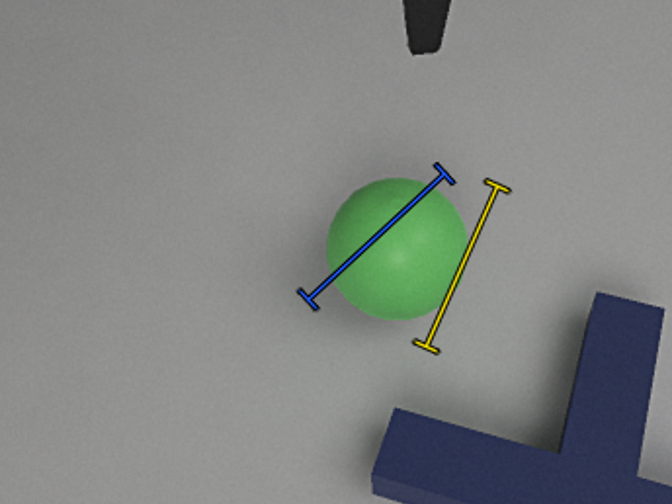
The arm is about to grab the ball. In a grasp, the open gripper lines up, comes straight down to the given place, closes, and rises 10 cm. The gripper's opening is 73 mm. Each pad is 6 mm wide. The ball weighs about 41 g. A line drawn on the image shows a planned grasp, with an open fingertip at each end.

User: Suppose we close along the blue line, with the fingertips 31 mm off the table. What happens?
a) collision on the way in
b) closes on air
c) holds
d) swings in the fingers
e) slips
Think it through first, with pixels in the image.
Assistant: Open fingertips: (308, 299) and (444, 173)
Way in: clear.
The fingers overlap it by 20 mm from their tips.
Width at the pads: 47 mm
Once gripped, the pads press on it about 15° from head-on.
Weight: about 41 g
Center of mass: (397, 249), 7 mm horizontally from the middle of where it's gripped
The pads can hold that.
Answer: c
